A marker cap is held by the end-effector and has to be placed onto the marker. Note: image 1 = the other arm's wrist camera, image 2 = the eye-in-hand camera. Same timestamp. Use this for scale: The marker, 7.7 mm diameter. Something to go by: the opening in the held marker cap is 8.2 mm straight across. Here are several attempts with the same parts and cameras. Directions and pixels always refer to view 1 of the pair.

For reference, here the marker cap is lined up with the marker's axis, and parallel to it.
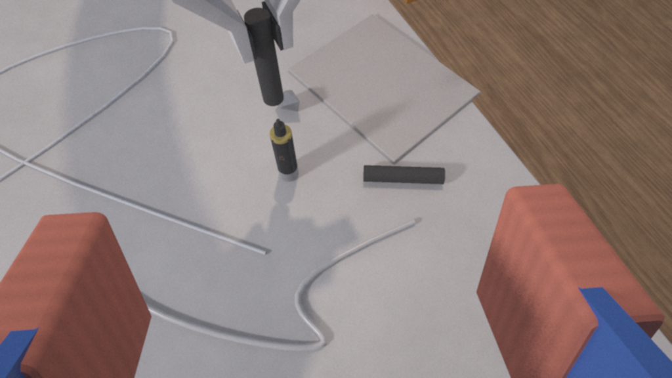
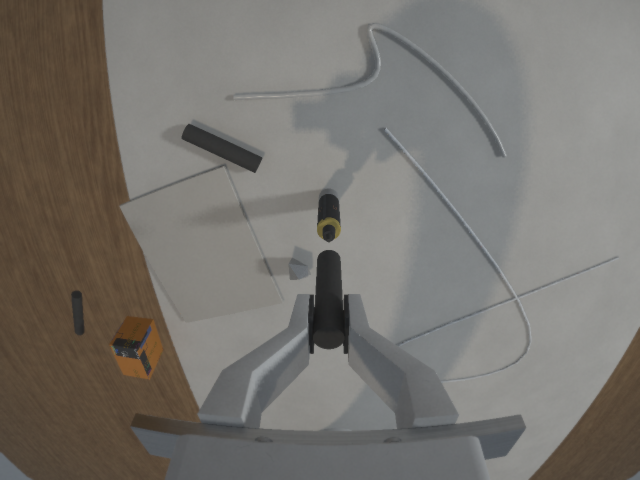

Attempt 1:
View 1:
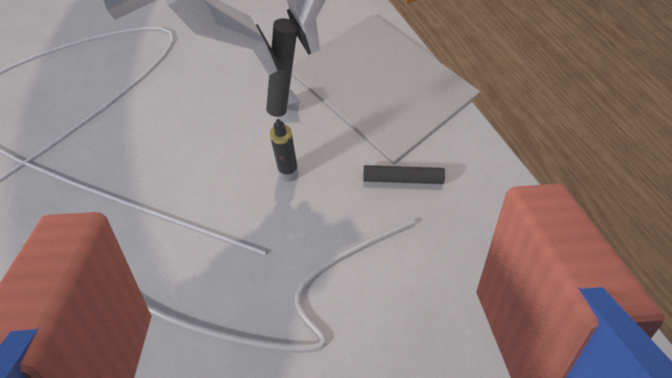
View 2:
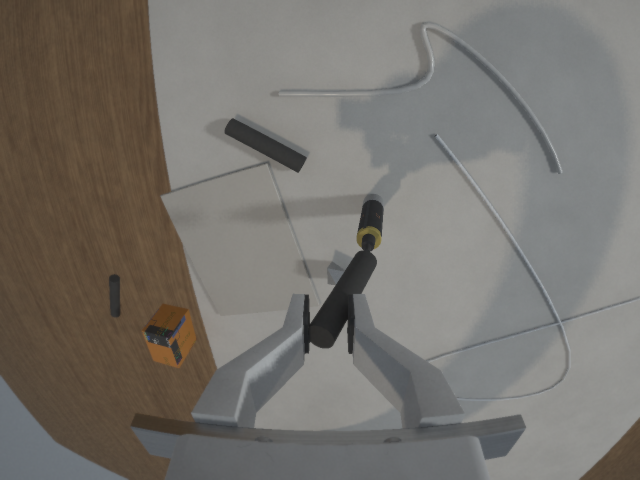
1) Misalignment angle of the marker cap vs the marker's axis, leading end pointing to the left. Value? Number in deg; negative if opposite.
13

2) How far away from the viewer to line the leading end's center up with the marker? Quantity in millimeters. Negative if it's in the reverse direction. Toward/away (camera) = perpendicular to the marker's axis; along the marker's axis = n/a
2

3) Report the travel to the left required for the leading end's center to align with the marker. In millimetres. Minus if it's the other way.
0

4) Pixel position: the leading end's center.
[276, 109]

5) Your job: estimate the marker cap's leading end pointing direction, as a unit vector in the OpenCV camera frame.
[-0.18, 0.58, 0.80]

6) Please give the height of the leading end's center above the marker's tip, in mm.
11 mm

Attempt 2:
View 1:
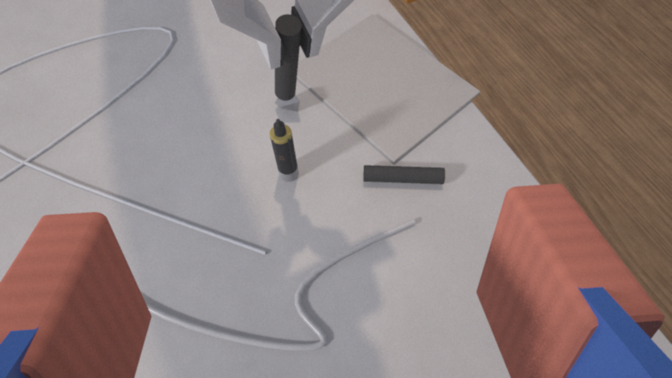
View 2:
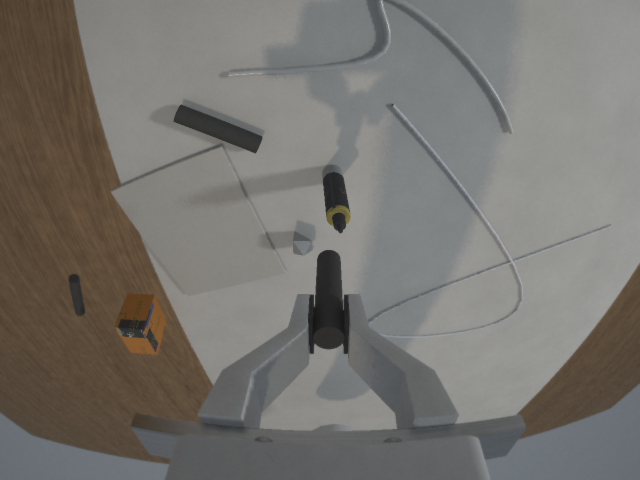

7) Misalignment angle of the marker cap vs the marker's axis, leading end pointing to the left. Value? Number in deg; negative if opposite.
6

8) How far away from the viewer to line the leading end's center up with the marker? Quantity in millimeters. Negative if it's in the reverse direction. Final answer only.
-3

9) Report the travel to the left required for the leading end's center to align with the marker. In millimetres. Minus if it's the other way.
7

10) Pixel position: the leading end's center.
[285, 91]

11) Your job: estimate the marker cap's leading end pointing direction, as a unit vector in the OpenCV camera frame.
[-0.13, 0.34, 0.93]

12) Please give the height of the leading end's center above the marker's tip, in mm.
20 mm

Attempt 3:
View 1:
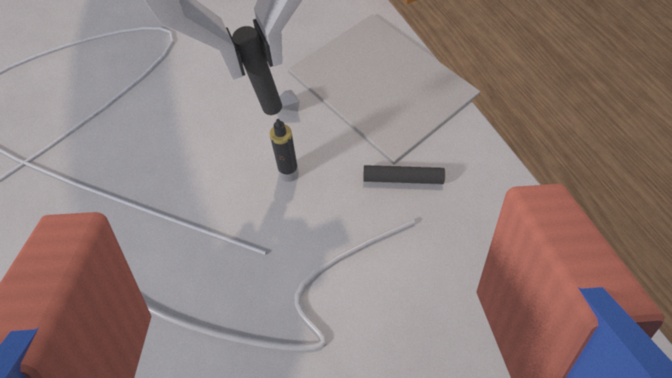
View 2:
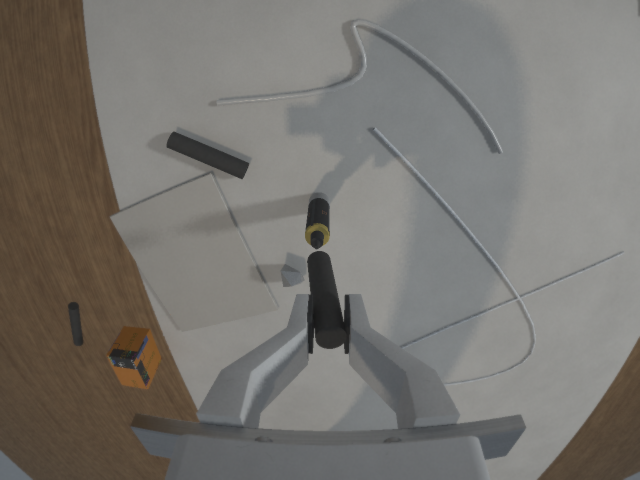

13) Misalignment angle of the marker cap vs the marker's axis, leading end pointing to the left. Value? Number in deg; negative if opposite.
-6

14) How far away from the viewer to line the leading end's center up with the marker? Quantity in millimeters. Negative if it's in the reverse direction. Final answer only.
-1

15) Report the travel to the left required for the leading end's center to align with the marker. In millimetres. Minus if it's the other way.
-2

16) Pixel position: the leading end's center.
[272, 107]

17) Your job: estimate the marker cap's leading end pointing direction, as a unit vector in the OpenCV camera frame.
[0.11, 0.43, 0.89]

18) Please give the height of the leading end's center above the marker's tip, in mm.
12 mm

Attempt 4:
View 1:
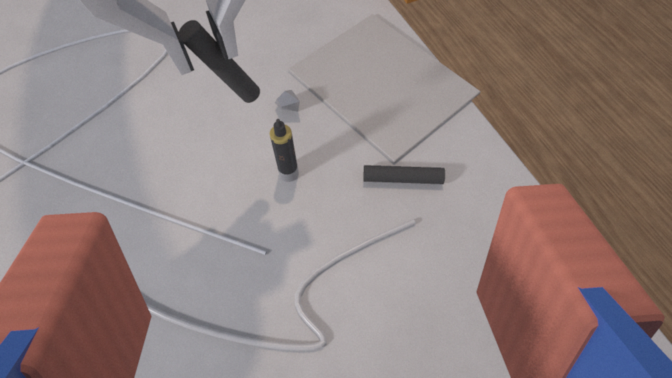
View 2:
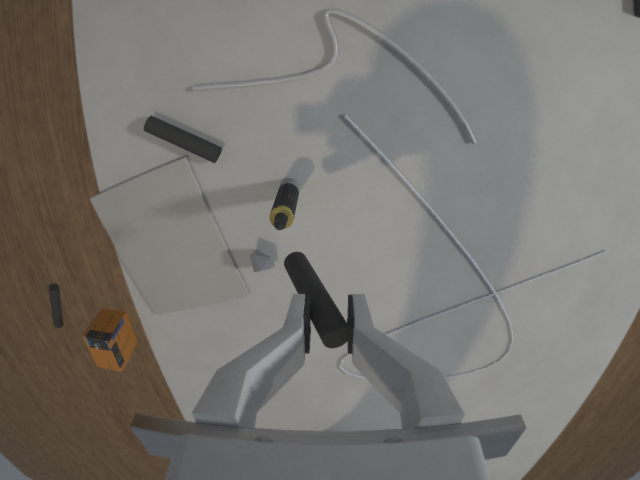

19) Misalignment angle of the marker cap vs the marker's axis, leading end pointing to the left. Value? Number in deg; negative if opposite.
-21

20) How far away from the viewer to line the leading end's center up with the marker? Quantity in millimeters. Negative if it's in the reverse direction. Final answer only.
-6

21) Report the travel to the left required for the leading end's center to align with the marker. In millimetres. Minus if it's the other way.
-12

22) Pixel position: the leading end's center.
[251, 93]

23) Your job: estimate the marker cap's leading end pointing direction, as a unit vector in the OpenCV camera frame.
[0.34, 0.33, 0.88]

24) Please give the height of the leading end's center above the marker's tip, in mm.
20 mm

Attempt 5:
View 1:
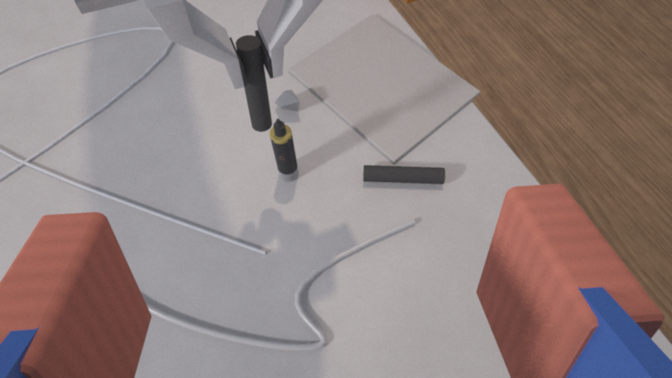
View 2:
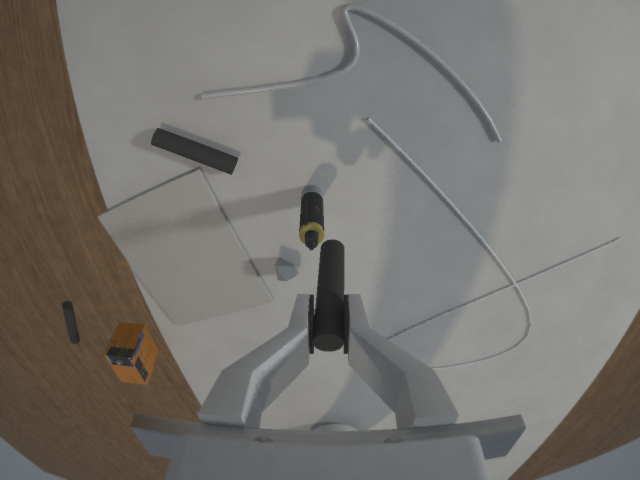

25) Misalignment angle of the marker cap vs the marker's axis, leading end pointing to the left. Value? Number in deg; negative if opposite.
3

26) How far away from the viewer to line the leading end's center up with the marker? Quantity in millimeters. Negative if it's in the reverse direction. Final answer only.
6

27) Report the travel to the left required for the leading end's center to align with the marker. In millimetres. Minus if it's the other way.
-10

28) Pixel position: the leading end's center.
[262, 124]

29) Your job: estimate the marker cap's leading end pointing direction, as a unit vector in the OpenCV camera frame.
[-0.02, 0.58, 0.82]

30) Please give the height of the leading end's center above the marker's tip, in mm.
7 mm
